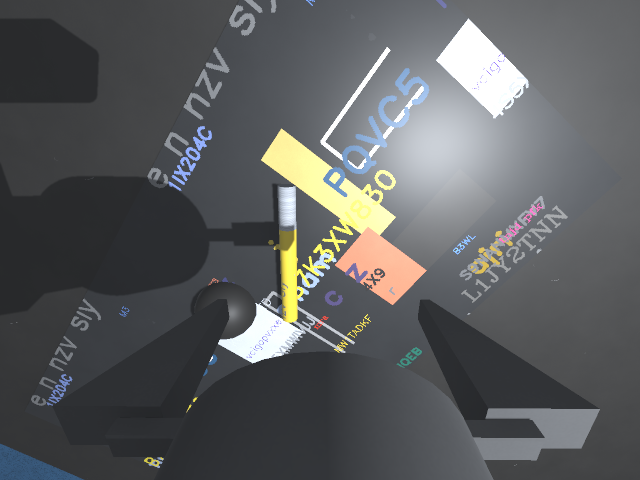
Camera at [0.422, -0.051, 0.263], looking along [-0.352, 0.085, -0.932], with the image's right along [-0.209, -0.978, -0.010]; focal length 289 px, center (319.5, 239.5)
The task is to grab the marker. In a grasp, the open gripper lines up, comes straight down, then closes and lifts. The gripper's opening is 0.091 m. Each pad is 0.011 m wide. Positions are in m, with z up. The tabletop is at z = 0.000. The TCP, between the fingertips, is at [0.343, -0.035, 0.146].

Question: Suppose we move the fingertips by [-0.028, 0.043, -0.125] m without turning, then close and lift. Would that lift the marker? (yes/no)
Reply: no

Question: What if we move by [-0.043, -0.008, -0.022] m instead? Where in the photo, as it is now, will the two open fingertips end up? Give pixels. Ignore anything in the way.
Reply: [275, 344] and [428, 345]

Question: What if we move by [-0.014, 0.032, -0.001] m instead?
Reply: [176, 341] and [356, 342]

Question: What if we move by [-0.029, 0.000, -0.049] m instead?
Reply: [264, 301] and [400, 302]

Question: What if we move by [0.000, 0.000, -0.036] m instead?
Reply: [246, 273] and [400, 273]
